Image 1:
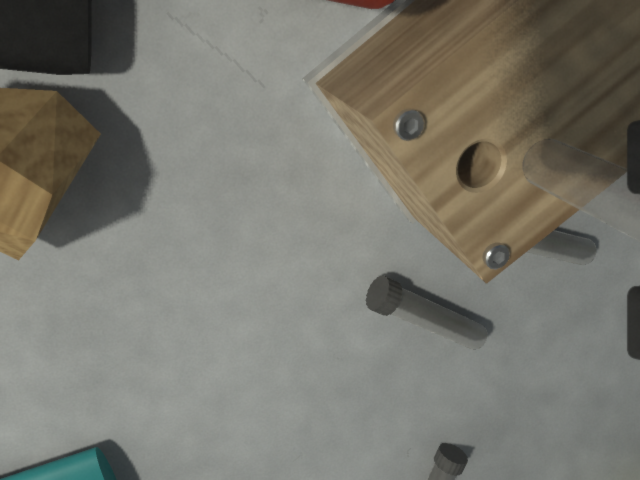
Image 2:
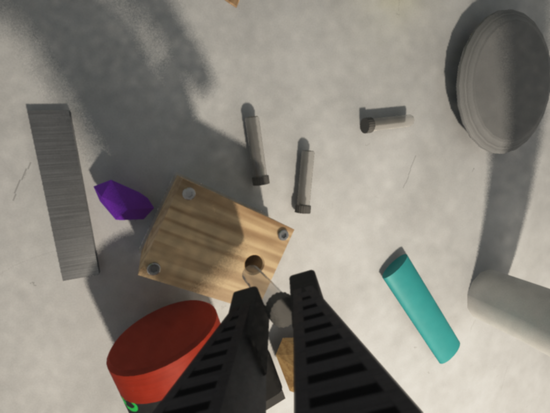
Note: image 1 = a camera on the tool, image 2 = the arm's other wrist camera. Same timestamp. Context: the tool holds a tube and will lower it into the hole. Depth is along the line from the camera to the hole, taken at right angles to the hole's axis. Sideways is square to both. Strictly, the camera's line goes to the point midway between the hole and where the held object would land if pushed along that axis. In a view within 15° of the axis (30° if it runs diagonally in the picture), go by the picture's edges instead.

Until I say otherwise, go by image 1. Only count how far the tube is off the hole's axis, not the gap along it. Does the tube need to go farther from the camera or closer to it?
Closer to the camera, by 0.8 mm.
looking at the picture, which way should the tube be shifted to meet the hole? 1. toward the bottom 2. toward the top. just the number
1
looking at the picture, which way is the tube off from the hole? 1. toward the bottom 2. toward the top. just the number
2
